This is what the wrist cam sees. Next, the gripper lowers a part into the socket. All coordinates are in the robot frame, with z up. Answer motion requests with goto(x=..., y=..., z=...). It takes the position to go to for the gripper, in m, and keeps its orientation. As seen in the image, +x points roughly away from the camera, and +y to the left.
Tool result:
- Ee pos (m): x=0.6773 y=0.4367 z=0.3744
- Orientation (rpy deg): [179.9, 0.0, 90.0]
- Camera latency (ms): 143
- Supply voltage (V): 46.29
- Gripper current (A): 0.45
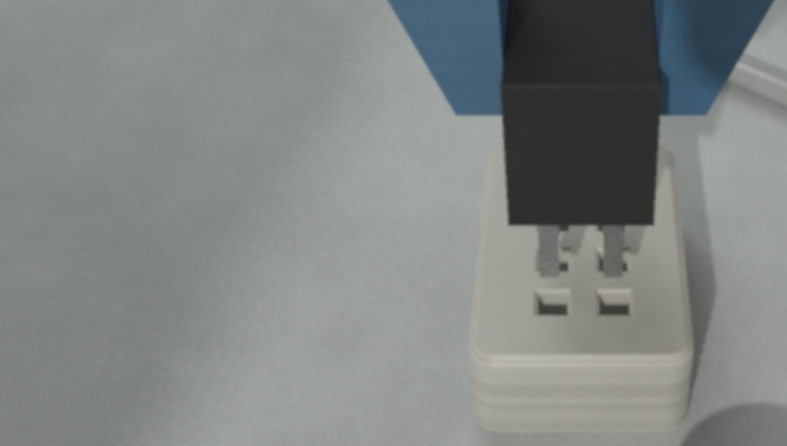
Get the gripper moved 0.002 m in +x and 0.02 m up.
goto(x=0.6793, y=0.4367, z=0.3944)

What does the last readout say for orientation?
[179.9, 0.0, 90.0]
